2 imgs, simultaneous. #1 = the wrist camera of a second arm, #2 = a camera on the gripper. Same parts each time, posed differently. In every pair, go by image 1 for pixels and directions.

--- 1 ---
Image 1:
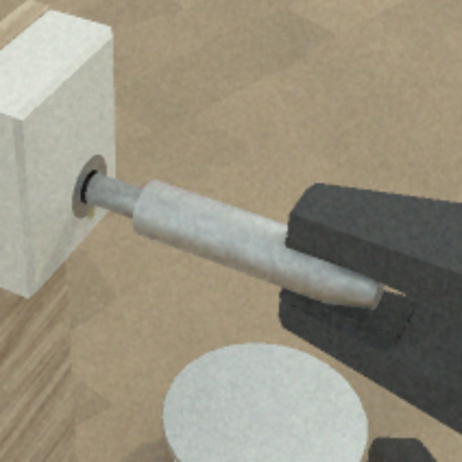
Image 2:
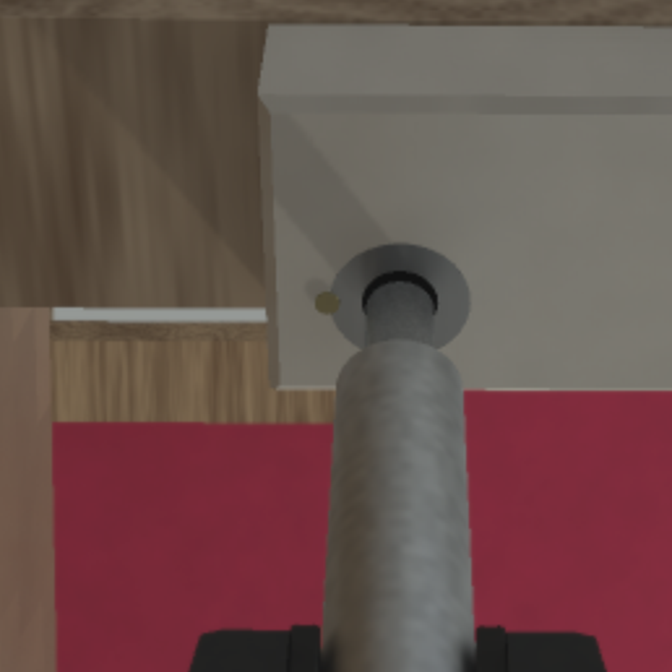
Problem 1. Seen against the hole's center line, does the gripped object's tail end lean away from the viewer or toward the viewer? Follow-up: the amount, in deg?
0°

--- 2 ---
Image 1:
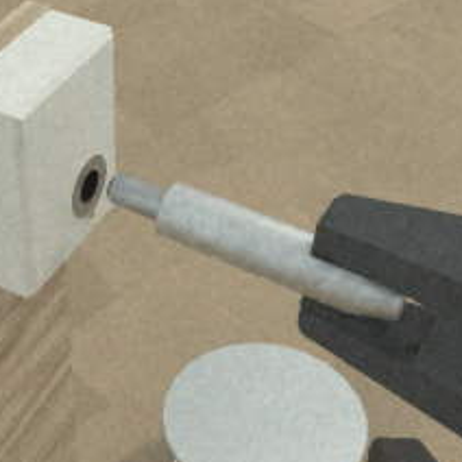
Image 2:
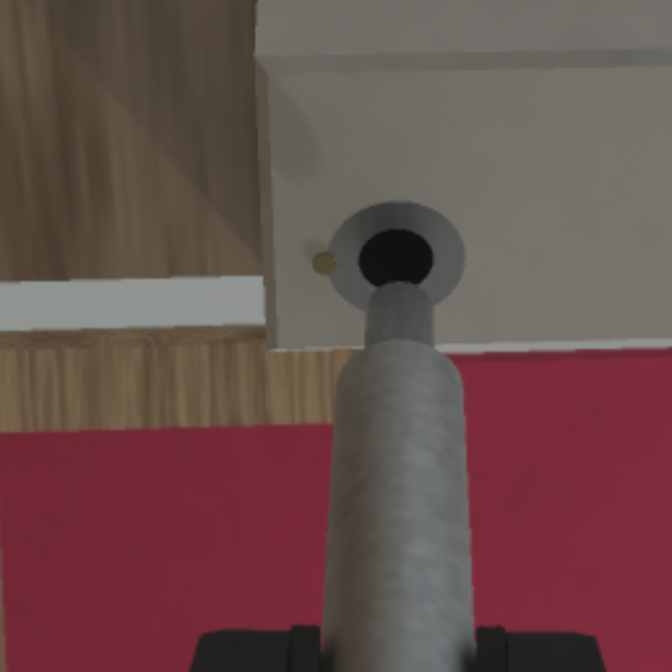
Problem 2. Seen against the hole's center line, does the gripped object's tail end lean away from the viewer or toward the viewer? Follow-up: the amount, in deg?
2° away

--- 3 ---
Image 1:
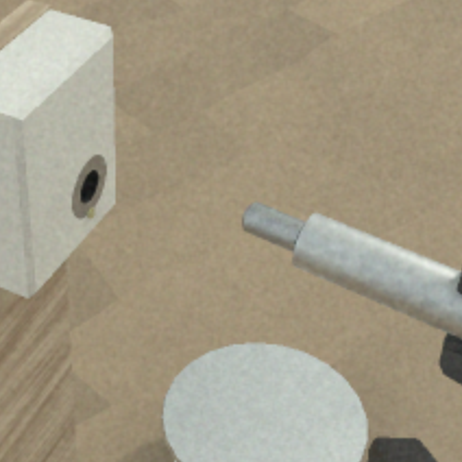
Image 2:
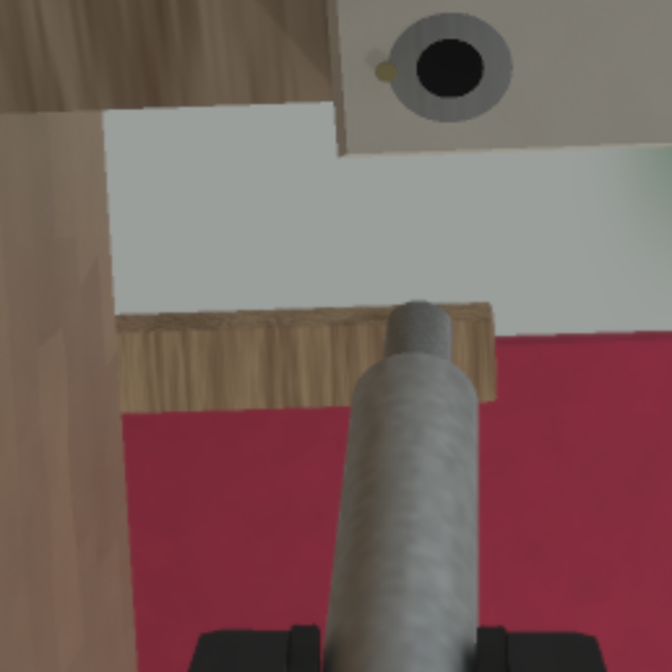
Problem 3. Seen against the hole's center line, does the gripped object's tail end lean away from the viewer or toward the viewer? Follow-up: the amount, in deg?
1° toward

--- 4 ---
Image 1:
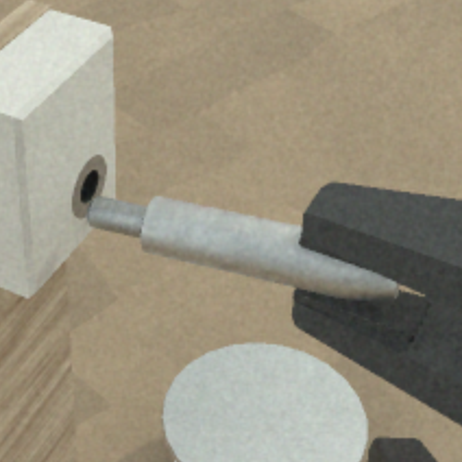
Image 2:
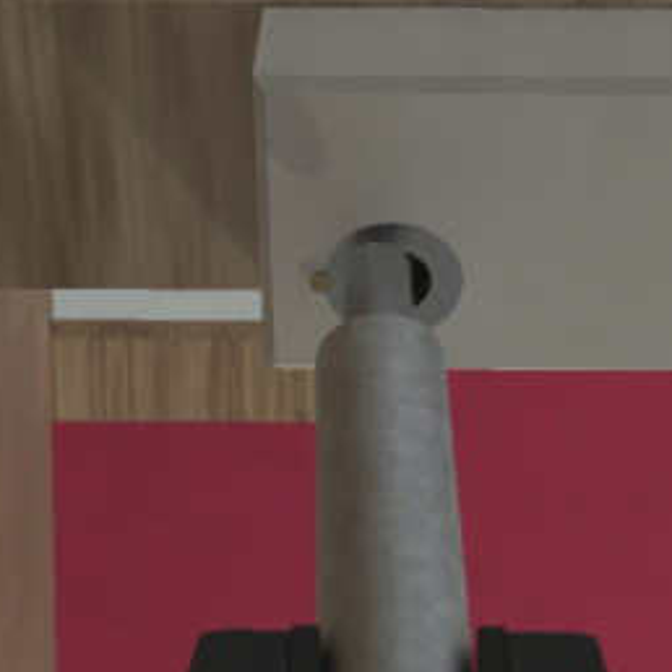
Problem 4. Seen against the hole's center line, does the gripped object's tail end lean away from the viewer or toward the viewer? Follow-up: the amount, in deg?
3° away

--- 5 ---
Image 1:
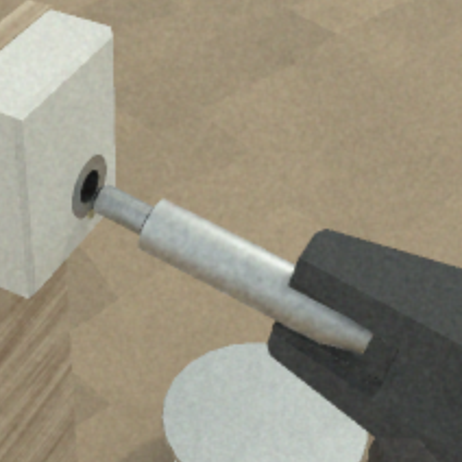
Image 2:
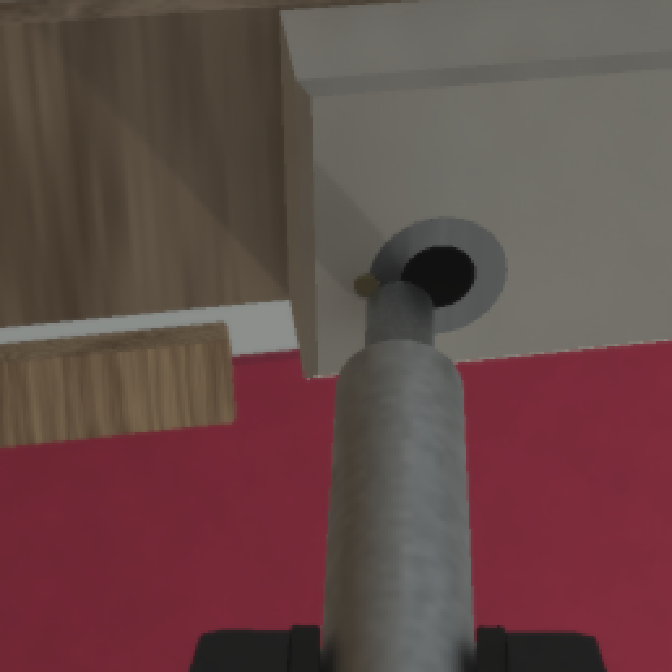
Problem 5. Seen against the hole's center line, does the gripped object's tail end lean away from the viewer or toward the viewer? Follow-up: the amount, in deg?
7° away
